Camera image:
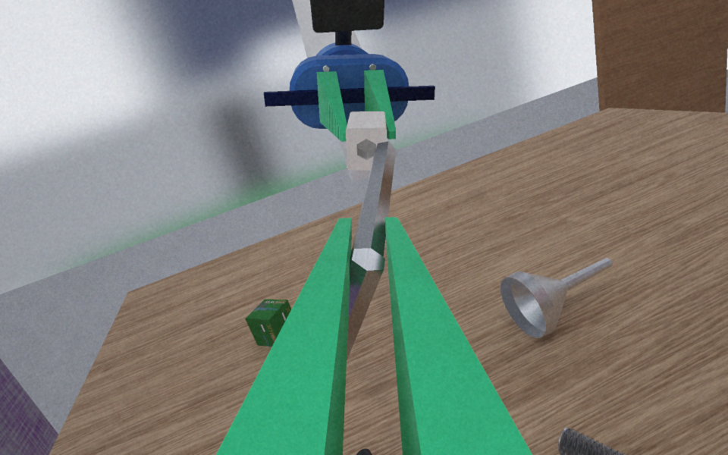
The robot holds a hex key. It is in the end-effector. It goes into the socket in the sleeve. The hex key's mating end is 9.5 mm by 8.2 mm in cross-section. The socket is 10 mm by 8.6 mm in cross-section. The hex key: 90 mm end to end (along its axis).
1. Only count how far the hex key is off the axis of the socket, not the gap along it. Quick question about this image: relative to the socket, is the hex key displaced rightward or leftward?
It's displaced rightward.
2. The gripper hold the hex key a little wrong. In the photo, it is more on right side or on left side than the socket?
Right side
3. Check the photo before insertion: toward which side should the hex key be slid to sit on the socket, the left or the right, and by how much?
The left, 8.2 mm
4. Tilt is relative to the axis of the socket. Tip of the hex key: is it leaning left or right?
Right.
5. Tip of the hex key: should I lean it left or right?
Left.
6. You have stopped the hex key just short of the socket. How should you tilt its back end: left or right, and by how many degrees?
Right, 5°
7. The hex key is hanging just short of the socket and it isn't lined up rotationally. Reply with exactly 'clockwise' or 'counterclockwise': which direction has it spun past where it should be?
clockwise
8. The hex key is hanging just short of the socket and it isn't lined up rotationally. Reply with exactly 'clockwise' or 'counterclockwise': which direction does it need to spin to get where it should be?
counterclockwise
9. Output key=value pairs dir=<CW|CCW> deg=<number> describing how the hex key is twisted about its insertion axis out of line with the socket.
dir=CW deg=18
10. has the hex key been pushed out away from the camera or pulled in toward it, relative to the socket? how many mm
pulled in toward the camera, 2.7 mm
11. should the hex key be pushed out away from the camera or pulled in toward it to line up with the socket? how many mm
pushed out away from the camera, 2.7 mm
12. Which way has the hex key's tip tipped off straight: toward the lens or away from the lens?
Toward the lens, by 5°.
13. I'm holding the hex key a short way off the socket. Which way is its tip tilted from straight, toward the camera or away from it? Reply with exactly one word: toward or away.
toward
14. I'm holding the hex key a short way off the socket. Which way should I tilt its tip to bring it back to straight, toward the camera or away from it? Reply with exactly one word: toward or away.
away
